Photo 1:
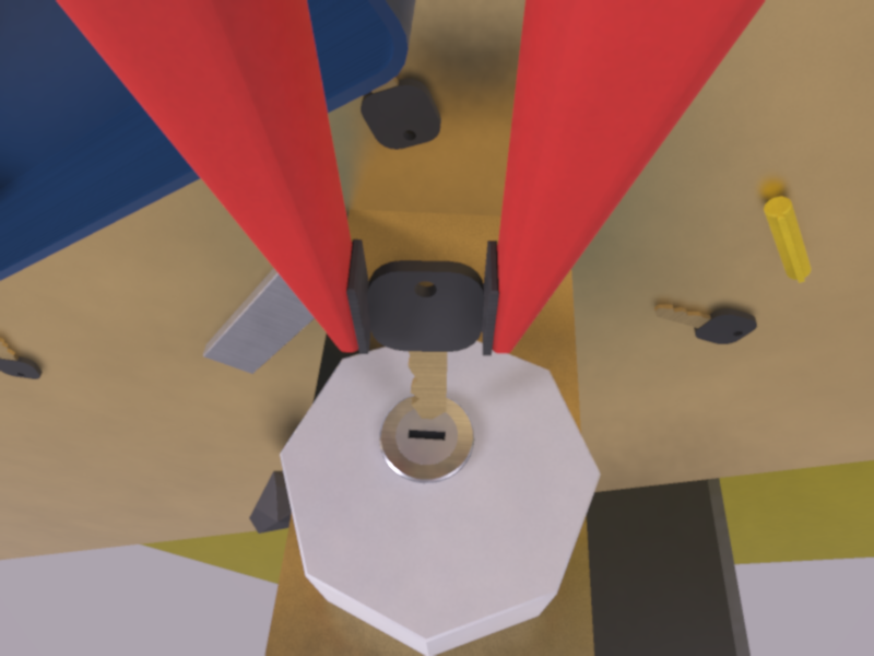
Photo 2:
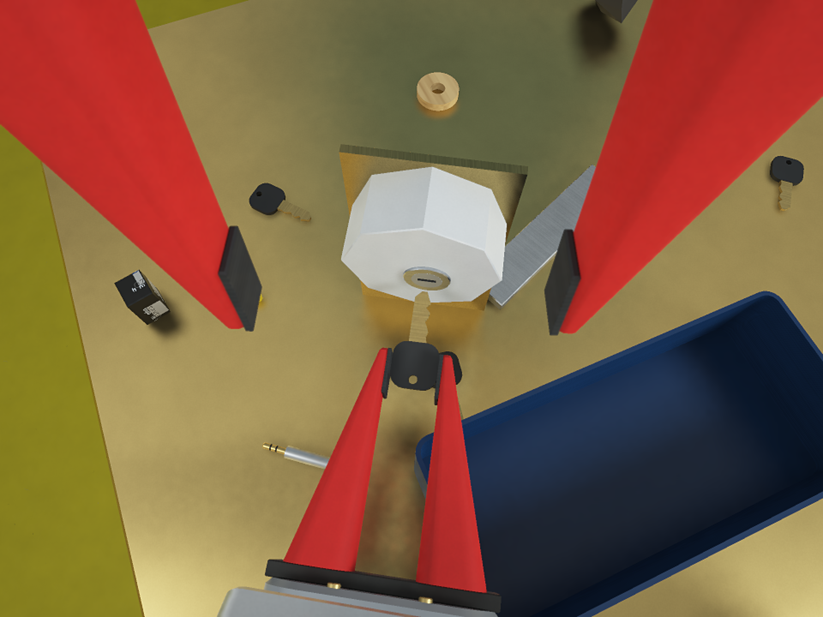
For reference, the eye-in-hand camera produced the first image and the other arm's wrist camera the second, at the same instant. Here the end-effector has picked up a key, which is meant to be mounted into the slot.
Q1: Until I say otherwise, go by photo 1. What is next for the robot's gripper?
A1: Tilt the key's rear end 10 degrees closer to the camera, pivoting on its tip. Twist it 3 degrees clockwise, as seen from its rear end. Shift the key 3 mm closer to the camera. Then push it straight in.
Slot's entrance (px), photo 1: (426, 434)
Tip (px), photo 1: (427, 415)
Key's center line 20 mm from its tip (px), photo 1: (426, 358)
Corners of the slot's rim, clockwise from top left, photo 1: (408, 429), (445, 431), (445, 440), (407, 438)
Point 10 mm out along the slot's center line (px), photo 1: (425, 416)
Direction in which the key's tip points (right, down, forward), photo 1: [0.00, 0.68, 0.73]
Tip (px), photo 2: (425, 292)
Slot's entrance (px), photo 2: (426, 280)
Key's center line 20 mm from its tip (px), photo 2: (419, 334)
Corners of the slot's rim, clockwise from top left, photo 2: (417, 278), (436, 280), (435, 282), (417, 280)
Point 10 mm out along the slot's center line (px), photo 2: (423, 300)
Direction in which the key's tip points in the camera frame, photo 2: [0.14, -0.97, 0.21]
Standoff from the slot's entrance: 5 mm
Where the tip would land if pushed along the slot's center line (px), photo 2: (426, 283)
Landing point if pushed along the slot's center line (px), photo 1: (427, 423)

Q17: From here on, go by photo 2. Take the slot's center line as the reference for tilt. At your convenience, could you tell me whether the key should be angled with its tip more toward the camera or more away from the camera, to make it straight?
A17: Away
